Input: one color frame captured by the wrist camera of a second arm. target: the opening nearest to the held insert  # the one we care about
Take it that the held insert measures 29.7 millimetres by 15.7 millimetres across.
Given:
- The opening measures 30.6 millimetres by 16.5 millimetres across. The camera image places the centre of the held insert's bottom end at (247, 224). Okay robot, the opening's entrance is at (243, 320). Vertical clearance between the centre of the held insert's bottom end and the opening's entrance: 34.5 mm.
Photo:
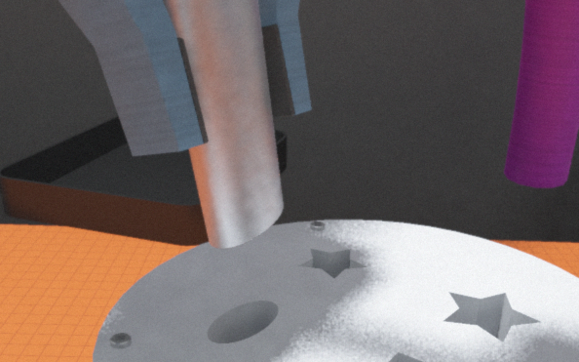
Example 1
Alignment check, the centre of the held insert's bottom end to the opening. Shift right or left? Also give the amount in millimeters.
1.6 mm left
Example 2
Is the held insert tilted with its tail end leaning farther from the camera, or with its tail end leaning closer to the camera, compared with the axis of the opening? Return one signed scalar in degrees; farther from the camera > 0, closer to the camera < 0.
-10
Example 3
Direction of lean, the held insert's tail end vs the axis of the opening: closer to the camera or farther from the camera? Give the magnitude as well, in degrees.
10 degrees closer
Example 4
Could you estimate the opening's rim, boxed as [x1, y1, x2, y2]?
[207, 300, 278, 343]
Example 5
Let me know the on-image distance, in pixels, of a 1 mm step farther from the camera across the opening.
1.6
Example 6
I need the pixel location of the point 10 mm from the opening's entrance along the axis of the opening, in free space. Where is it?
(243, 294)
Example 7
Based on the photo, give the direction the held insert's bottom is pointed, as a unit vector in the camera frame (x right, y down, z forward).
[0.07, 0.76, 0.64]
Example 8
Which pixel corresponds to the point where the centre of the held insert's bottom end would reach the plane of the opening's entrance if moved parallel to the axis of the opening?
(249, 321)
